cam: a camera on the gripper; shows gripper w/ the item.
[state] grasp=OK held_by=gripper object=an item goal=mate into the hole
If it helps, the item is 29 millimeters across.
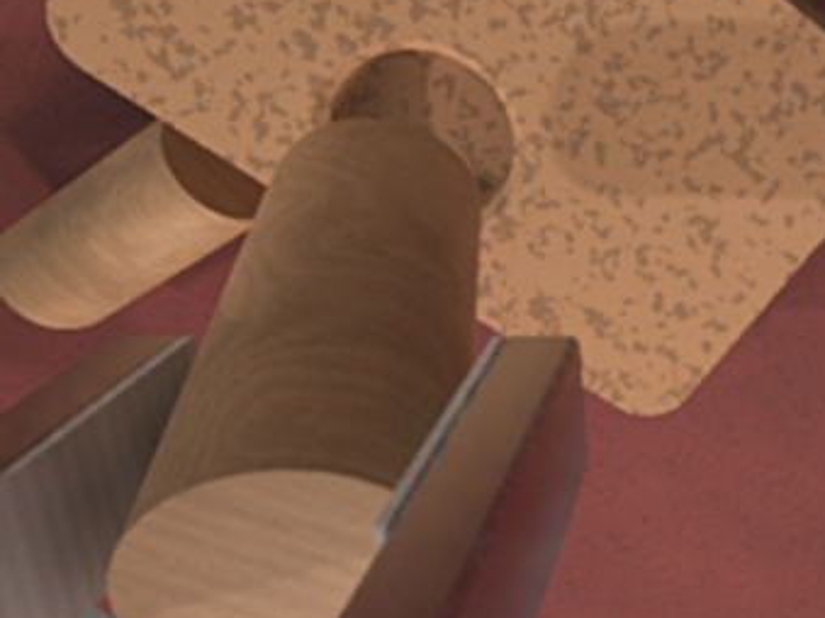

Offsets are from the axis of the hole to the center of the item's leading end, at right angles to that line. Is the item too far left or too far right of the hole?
right
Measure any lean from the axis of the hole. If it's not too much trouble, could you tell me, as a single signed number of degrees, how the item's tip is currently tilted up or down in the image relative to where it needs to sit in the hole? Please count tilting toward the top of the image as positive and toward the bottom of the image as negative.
+10.3°
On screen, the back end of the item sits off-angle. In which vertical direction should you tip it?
Up
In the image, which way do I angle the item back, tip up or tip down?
Tip down
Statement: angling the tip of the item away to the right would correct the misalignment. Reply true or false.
true
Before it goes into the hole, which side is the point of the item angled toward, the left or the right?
It's angled toward the left.
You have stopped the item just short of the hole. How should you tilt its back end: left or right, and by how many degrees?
Left, 9.8°
